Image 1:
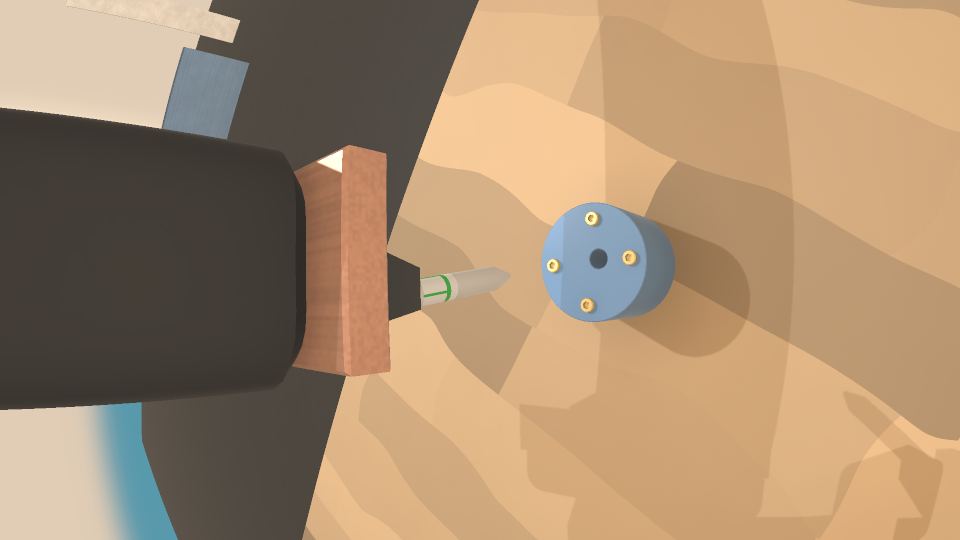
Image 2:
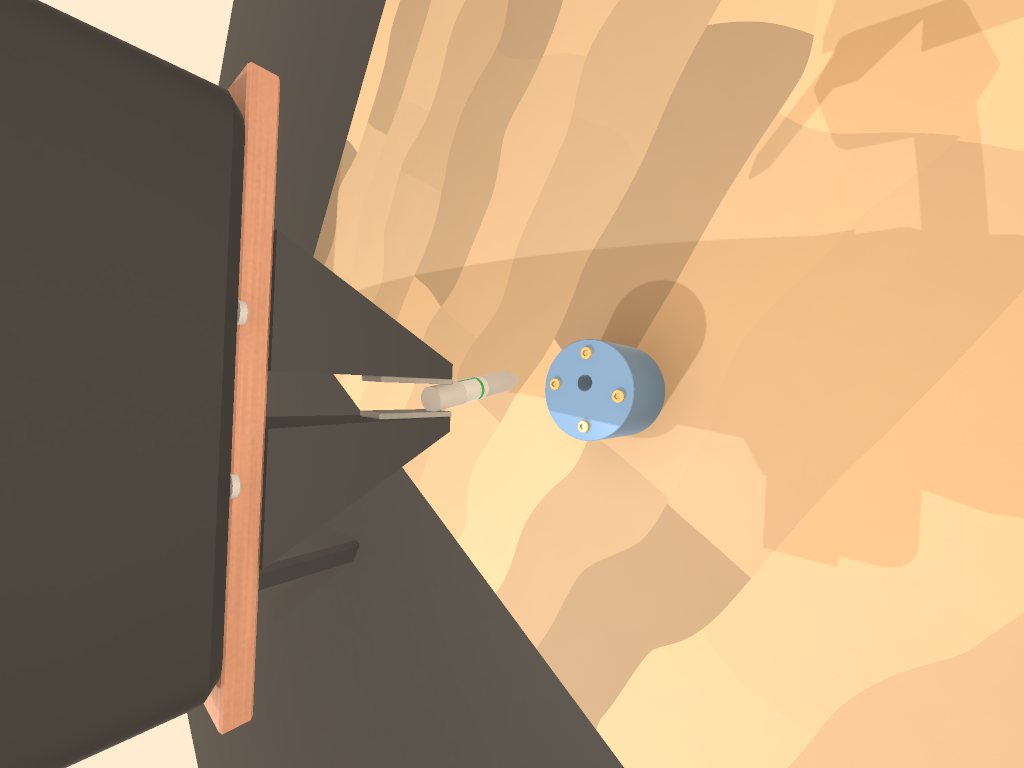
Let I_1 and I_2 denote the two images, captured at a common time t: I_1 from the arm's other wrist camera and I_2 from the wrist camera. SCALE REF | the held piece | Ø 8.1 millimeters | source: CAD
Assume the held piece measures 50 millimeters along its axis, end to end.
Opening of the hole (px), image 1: (598,258)
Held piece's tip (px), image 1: (508,275)
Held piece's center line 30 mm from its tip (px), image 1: (437,289)
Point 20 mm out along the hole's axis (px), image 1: (577,256)
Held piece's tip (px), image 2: (516,378)
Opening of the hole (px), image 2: (584,382)
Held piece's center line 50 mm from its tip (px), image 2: (431,399)
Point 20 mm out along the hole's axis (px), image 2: (563,381)
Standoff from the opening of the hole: 68.6 mm
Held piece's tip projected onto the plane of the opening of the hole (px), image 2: (599,383)
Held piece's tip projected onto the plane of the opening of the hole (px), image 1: (599,279)
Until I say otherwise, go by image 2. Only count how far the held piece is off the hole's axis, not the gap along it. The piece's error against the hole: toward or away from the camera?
Toward
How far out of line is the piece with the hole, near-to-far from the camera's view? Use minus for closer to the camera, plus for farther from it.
-9.4 mm
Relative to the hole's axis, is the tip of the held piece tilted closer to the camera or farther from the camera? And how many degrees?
Farther, 9 deg
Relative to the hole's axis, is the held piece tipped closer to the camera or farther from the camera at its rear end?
Closer
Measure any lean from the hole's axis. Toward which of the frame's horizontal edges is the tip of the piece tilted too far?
Toward the top edge
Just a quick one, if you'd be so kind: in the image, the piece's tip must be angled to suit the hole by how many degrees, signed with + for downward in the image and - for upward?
+9°
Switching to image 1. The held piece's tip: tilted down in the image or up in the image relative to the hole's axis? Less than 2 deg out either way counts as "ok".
Up
